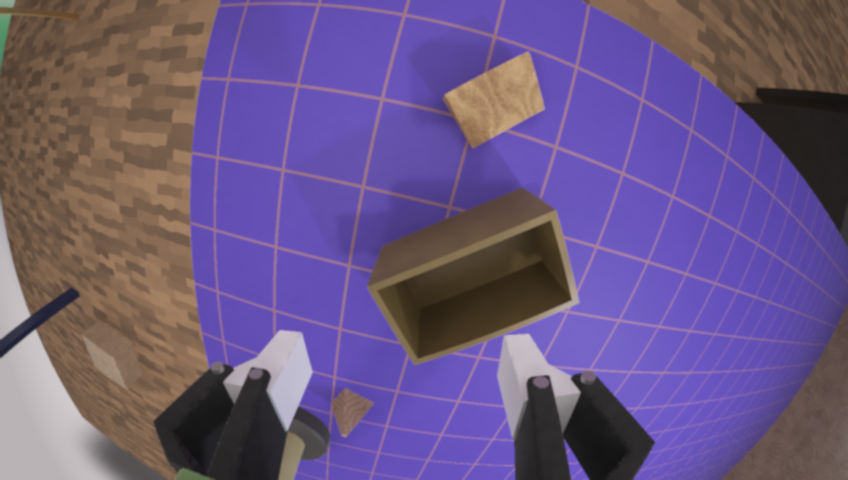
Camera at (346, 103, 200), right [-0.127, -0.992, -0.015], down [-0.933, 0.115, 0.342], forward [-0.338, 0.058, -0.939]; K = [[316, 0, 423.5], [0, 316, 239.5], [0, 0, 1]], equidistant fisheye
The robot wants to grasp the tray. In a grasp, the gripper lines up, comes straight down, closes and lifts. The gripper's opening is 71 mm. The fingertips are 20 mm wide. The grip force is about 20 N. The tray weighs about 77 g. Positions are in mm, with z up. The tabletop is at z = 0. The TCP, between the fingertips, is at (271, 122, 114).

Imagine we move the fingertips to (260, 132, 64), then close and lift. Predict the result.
The fingers miss it, and close on air.
